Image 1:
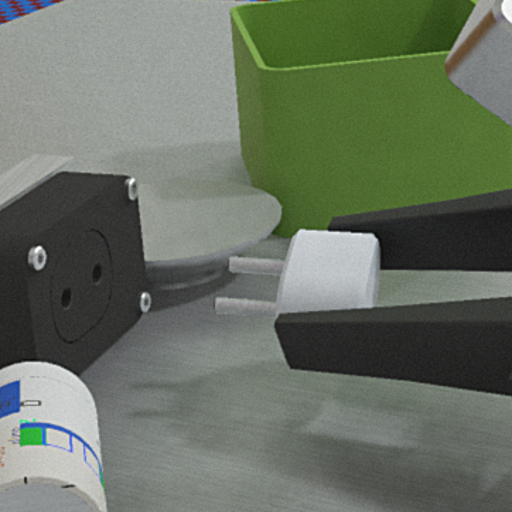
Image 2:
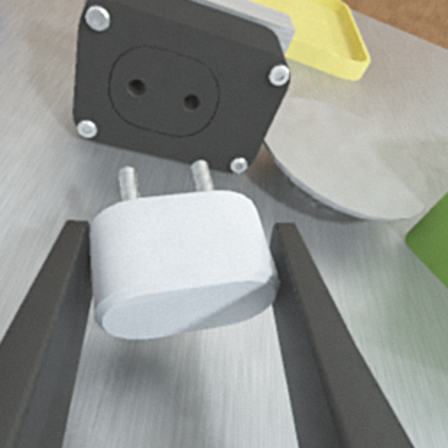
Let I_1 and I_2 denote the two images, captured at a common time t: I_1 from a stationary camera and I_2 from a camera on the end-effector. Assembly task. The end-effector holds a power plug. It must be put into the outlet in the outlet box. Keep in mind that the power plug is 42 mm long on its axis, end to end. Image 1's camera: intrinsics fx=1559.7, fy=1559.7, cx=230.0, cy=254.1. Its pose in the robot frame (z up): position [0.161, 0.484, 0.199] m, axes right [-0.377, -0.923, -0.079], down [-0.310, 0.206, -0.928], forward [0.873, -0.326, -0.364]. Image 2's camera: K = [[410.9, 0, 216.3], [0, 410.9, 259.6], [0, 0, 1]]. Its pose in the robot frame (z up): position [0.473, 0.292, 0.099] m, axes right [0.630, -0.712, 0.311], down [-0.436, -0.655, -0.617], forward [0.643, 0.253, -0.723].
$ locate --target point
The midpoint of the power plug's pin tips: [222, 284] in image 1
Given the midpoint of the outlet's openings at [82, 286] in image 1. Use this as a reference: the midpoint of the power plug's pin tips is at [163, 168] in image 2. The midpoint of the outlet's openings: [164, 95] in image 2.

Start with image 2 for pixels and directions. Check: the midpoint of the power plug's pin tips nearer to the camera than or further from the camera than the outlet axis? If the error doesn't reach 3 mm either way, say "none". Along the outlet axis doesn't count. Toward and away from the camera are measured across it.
Nearer
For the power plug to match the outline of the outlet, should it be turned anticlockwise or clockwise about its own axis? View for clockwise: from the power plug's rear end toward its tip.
Clockwise
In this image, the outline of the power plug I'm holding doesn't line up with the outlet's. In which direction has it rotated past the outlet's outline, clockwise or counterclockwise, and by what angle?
Counterclockwise, 14°.
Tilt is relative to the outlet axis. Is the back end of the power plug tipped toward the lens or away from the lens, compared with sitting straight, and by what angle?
Away from the lens, 5°
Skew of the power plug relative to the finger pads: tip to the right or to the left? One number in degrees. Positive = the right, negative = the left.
-10
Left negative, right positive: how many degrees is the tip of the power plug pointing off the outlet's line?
-10°
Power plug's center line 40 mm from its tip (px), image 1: [362, 294]
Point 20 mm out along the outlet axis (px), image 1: [143, 291]
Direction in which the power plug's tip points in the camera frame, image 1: [-0.98, -0.07, 0.21]
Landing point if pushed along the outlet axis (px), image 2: [168, 83]
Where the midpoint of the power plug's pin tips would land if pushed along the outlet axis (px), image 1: [81, 271]
